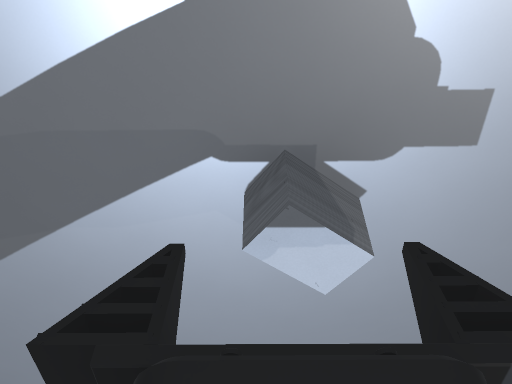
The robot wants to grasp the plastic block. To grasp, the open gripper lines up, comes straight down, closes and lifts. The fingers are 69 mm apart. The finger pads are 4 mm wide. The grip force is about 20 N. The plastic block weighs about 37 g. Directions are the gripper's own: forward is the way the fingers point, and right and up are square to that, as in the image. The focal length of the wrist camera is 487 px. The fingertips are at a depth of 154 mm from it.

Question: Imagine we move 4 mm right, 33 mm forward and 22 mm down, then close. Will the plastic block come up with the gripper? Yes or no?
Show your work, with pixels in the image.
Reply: Open fingertips: (209, 228) and (382, 226)
Their height above the table: 22 mm
Way in: clear.
The fingers overlap it by 13 mm from their tips.
Width at the pads: 49 mm
Once gripped, the pads press on it head-on.
Weight: about 37 g
Center of mass: (305, 222), 2 mm horizontally from the middle of where it's gripped
The pads can hold that.
Answer: Yes

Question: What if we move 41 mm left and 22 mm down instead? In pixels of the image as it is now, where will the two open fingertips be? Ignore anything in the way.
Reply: (74, 293) and (273, 292)

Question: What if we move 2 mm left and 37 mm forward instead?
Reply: (192, 179) and (375, 177)

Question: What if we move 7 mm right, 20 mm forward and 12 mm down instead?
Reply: (214, 233) and (404, 231)
